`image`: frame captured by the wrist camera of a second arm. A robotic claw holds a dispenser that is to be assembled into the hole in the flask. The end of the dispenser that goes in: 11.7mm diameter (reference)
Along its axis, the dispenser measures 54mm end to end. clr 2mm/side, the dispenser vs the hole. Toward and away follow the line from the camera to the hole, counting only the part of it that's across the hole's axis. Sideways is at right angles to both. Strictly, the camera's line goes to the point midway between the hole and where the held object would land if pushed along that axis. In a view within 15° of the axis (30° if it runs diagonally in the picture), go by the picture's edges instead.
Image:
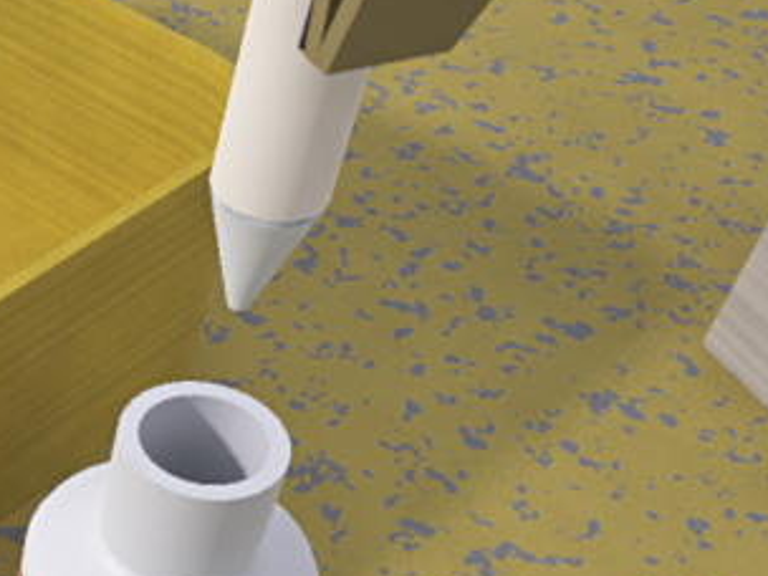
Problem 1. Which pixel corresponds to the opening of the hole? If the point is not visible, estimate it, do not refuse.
x=203, y=438

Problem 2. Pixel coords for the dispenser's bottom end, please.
x=238, y=304

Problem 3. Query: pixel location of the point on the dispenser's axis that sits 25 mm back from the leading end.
x=290, y=111

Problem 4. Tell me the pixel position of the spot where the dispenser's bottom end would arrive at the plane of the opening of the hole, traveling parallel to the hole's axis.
x=199, y=447

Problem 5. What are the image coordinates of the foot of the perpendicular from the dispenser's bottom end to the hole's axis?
x=242, y=295

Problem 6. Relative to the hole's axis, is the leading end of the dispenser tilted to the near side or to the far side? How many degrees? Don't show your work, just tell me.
0.0°

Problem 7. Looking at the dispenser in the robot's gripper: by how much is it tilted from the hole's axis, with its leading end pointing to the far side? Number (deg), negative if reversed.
0.0

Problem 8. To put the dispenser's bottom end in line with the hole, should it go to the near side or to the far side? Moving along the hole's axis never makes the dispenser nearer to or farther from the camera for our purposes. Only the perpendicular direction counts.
far side

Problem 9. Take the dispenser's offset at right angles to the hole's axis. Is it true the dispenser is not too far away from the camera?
Yes
